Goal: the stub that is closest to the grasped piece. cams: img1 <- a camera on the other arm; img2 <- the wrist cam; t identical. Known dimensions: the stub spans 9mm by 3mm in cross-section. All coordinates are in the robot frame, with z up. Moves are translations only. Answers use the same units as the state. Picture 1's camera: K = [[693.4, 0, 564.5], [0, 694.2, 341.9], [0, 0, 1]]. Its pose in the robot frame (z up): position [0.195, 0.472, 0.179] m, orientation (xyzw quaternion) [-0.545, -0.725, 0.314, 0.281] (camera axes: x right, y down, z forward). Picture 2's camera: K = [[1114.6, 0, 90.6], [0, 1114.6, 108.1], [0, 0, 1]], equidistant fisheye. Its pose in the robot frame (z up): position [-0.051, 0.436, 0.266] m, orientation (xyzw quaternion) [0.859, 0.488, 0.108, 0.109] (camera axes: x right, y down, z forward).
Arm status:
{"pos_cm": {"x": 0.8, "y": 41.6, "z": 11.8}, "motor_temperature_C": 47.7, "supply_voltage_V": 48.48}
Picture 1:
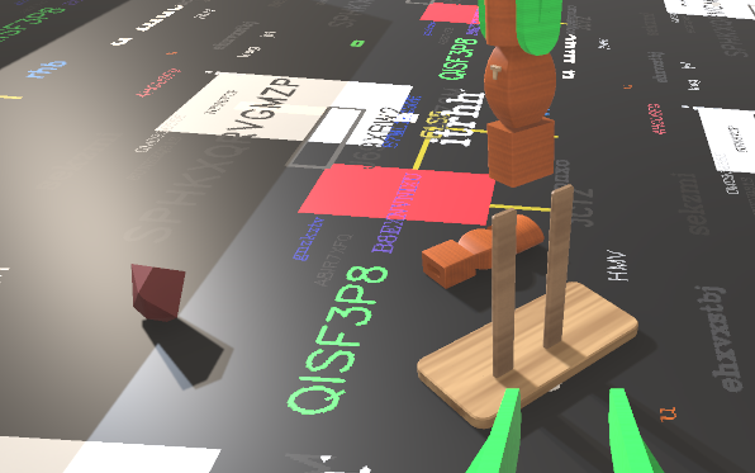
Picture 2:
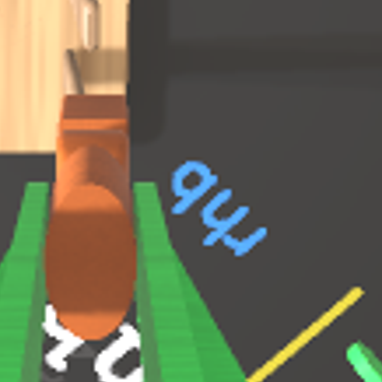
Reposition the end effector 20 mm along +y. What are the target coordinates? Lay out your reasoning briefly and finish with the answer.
Now at {"x": 0.8, "y": 41.6, "z": 11.8}
Move by {"x": 0.0, "y": 2.0, "z": 0.0}
x: 0.8 + 0.0 = 0.8
y: 41.6 + 2.0 = 43.6
z: 11.8 + 0.0 = 11.8
=> {"x": 0.8, "y": 43.6, "z": 11.8}
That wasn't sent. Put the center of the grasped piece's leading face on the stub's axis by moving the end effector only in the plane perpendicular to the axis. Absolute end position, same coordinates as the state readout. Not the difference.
{"x": 1.4, "y": 41.3, "z": 11.8}
